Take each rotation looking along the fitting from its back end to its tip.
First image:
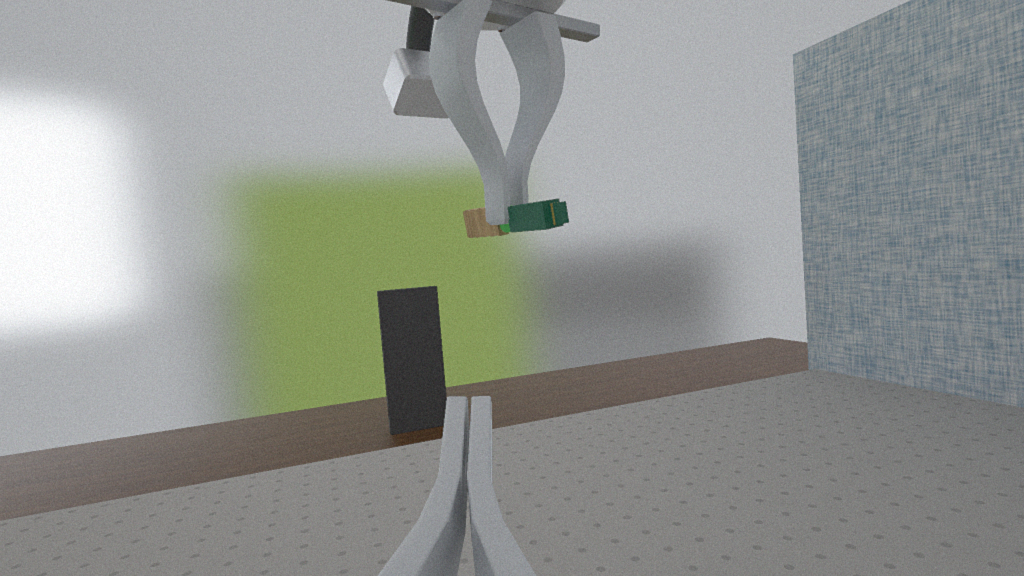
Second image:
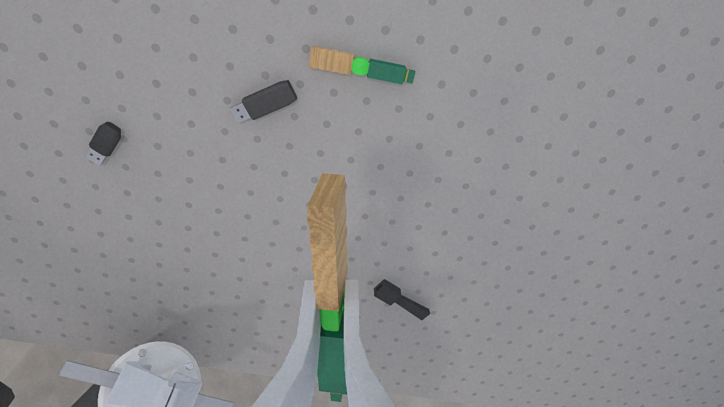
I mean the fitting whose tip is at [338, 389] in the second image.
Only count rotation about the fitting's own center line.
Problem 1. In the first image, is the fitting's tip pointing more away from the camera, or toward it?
toward

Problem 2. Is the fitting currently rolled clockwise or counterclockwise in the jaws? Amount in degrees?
9° clockwise

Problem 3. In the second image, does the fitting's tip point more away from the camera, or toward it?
away
